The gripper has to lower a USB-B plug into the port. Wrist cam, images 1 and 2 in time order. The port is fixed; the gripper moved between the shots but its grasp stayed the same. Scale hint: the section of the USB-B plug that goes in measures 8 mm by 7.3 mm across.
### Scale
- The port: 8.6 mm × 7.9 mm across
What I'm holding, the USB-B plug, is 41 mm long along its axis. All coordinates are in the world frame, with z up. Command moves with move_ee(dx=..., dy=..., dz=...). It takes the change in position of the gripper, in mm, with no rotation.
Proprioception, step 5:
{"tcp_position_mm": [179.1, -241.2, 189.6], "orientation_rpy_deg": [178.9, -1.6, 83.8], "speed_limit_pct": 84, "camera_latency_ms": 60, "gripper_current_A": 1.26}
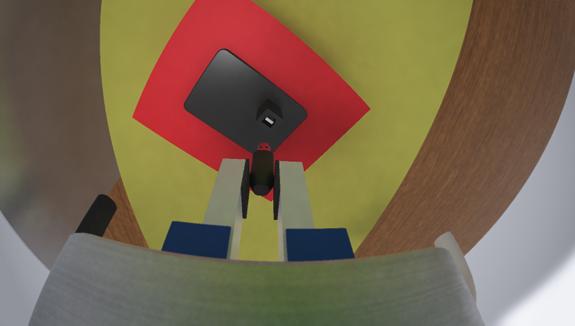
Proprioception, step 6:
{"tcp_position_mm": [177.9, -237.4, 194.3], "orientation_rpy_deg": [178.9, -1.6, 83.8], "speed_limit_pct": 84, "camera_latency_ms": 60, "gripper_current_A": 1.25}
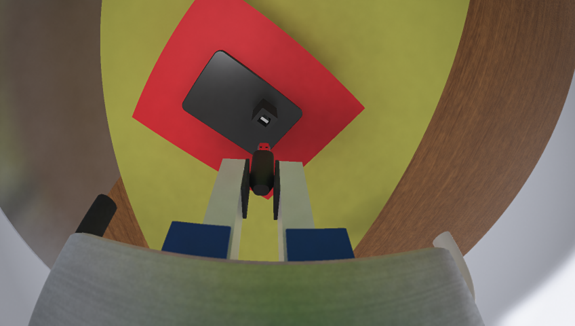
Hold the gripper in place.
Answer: move_ee(dx=0.0, dy=0.0, dz=0.0)
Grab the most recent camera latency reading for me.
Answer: 60 ms
